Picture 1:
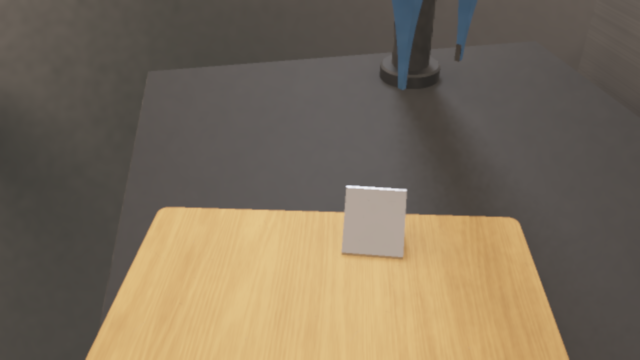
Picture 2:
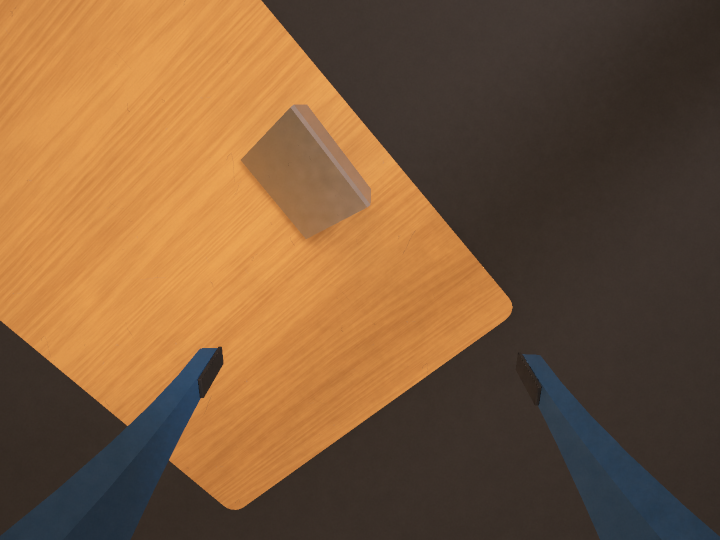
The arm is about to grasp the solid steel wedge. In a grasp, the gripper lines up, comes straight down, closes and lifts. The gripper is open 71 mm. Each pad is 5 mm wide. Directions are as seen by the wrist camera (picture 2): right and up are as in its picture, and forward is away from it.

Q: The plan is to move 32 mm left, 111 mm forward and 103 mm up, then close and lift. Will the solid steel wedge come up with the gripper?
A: No

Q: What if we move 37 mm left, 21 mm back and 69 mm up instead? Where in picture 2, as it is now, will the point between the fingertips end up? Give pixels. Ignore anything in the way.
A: (182, 28)

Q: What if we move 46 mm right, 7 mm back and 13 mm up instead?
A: (569, 308)

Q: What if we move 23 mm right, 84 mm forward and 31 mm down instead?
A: (420, 394)

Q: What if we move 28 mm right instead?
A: (483, 357)

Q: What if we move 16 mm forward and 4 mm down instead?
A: (367, 361)

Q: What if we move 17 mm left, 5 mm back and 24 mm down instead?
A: (294, 468)

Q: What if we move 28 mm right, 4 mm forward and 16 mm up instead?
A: (481, 289)
